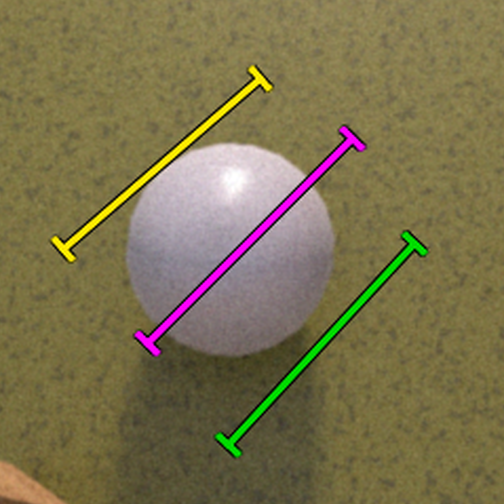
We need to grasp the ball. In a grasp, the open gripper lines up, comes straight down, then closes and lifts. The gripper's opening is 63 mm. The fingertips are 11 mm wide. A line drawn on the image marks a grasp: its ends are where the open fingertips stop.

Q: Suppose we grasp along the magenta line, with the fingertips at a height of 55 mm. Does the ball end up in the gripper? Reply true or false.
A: false
